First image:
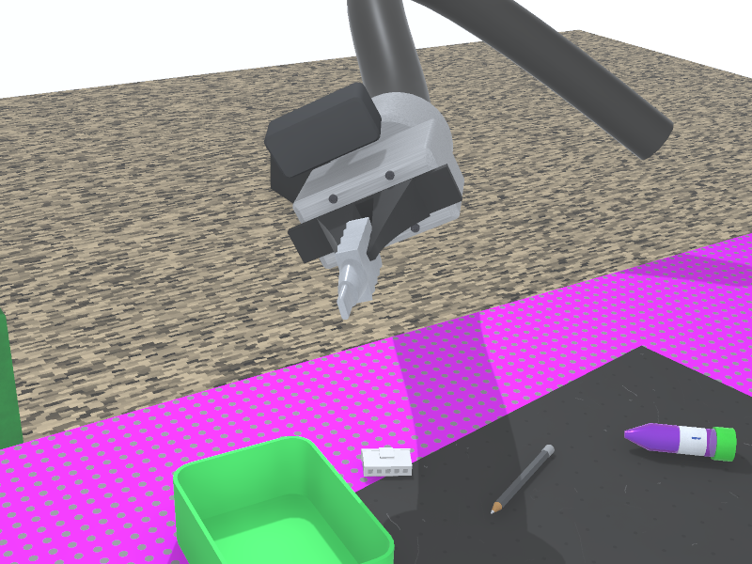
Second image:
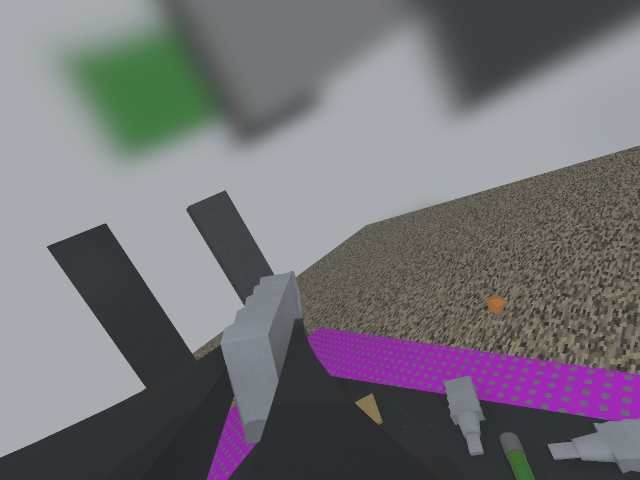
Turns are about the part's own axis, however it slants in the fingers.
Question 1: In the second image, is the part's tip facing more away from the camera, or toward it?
away

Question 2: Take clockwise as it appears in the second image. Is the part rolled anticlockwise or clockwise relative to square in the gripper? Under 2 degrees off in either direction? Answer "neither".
anticlockwise
